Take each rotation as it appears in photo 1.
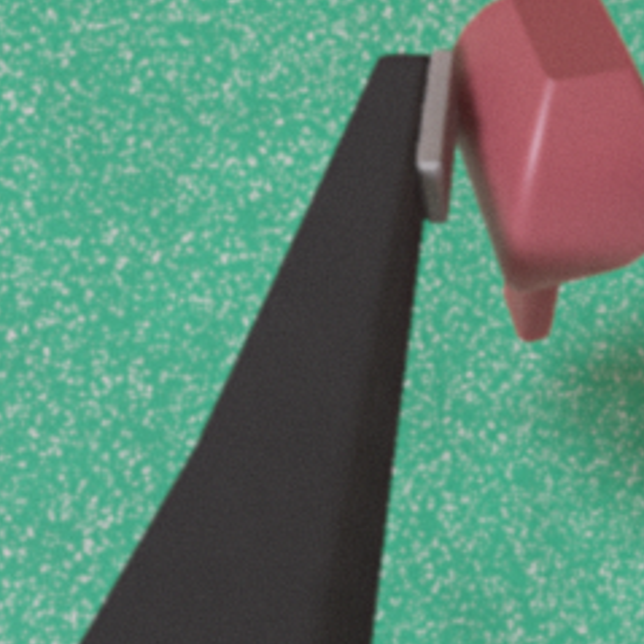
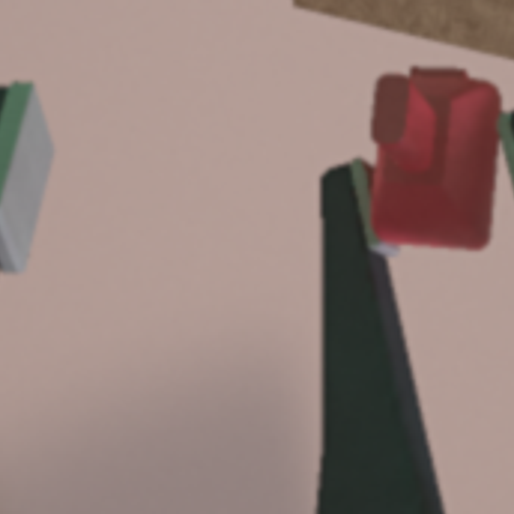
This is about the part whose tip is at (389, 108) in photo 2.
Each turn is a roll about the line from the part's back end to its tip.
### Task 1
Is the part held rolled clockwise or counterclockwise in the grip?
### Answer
Counterclockwise
